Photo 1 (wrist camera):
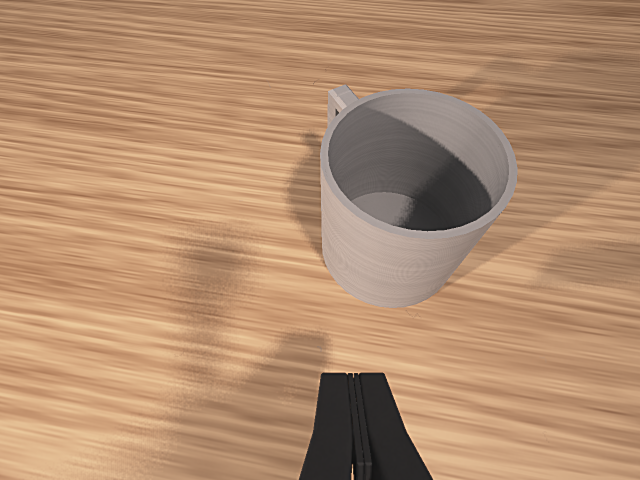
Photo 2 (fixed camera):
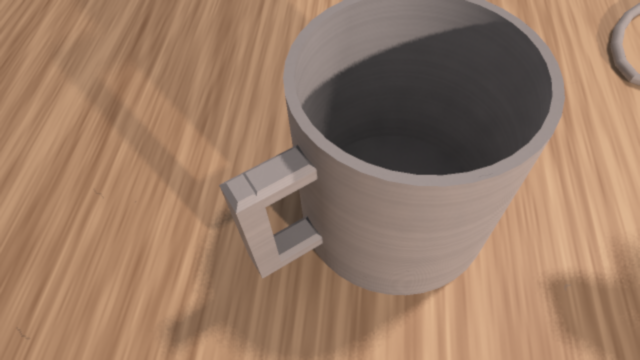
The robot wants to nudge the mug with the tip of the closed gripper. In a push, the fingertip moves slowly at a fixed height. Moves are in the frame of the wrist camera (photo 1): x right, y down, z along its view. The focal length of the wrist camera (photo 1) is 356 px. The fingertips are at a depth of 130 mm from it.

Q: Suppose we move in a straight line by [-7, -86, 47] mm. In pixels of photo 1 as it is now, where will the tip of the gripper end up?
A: [329, 176]

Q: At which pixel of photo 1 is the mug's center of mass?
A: [391, 207]

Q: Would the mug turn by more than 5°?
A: Yes

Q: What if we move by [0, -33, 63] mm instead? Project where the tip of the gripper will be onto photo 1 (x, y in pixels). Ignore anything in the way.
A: [342, 280]

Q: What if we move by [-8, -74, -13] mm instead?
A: [332, 181]
